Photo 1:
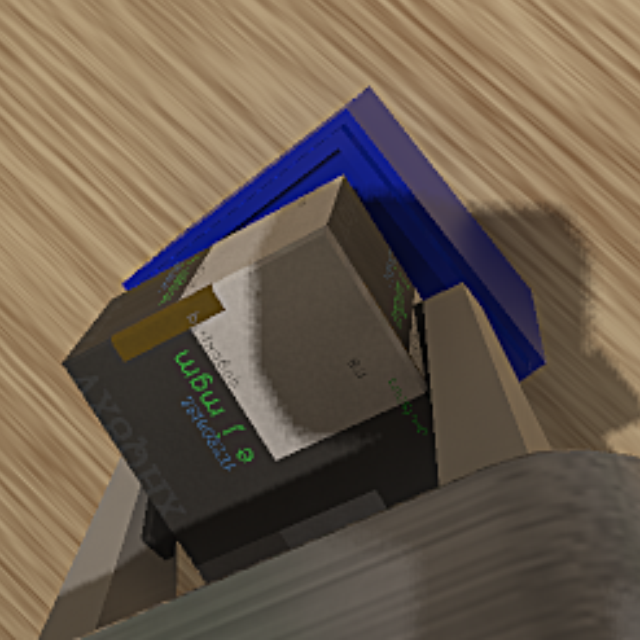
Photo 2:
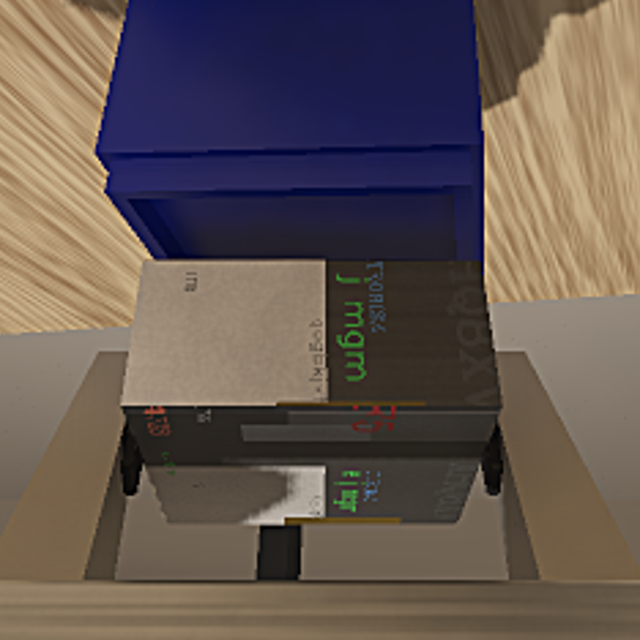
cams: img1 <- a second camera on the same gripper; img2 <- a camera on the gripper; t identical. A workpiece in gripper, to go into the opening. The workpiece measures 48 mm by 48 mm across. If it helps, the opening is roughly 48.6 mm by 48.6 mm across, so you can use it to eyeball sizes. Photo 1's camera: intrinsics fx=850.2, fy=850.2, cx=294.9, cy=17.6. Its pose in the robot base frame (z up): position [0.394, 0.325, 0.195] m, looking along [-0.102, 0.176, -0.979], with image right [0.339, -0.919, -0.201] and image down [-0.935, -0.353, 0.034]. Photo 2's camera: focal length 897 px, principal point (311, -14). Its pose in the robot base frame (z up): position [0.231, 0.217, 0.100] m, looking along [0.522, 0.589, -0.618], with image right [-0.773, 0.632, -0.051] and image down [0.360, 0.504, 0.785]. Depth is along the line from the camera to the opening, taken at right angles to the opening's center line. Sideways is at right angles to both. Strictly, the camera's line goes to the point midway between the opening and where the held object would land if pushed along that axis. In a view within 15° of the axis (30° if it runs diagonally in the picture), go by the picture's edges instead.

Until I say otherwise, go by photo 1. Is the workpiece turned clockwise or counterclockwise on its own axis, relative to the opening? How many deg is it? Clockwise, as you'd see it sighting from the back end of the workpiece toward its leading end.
8 degrees clockwise
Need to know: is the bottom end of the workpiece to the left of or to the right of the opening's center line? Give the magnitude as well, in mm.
2 mm left
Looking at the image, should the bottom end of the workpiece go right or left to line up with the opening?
right
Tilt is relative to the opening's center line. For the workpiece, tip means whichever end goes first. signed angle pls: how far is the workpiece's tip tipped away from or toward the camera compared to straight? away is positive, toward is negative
-7°
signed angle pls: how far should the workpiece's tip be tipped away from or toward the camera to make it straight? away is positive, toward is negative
+7°
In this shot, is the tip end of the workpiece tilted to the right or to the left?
It's tilted to the left.
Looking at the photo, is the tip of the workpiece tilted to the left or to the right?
To the left.
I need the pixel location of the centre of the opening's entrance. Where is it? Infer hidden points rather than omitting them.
(318, 333)
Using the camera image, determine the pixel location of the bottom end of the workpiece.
(298, 355)
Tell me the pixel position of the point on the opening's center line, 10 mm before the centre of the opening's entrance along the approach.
(308, 356)
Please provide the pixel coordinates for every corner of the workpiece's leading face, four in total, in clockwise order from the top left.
(118, 298), (343, 178), (489, 414), (258, 515)
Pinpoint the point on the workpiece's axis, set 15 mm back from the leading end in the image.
(281, 409)
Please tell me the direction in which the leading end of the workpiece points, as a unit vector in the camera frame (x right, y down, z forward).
[0.18, -0.17, 0.97]
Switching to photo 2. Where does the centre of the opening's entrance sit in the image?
(310, 259)
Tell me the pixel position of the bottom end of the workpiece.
(311, 332)
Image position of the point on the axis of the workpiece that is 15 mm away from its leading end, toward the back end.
(311, 430)
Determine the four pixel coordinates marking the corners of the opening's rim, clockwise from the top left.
(126, 199), (453, 194), (459, 309), (204, 308)
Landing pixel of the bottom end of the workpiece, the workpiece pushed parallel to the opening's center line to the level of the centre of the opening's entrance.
(315, 262)
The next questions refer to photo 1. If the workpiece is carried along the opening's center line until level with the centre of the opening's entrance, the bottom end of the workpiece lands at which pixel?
(310, 328)
